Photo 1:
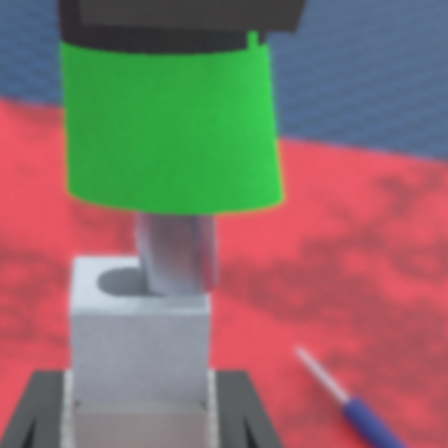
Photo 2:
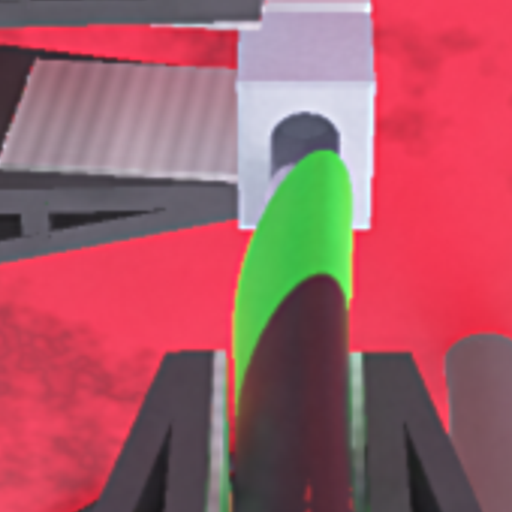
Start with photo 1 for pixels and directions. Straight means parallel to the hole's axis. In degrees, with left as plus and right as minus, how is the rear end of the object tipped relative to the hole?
+5°
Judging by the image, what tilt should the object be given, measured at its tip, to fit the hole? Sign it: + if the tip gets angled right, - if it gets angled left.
-5°
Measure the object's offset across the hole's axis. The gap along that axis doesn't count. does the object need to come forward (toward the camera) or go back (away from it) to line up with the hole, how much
back, 0.8 mm
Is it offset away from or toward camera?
Toward
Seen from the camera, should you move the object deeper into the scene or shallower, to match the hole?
Deeper
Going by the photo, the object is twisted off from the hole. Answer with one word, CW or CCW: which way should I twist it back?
CCW
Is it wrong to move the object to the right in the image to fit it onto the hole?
Yes
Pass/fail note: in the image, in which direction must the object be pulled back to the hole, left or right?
Left
